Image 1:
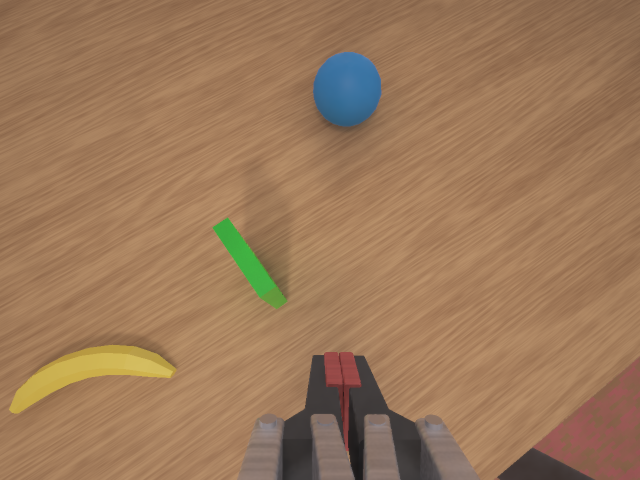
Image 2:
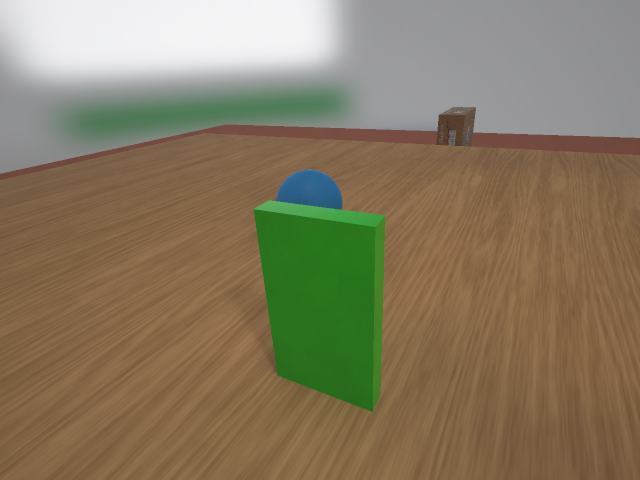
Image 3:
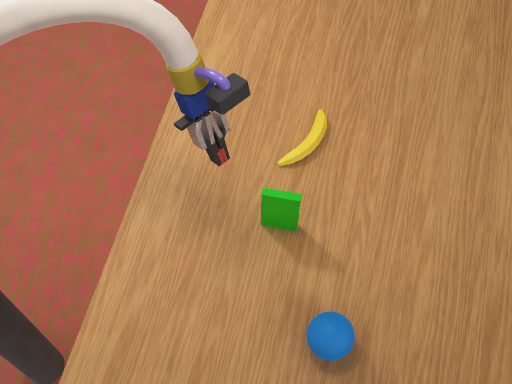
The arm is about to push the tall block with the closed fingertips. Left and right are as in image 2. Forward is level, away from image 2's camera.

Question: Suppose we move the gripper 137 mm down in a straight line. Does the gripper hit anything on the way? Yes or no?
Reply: No
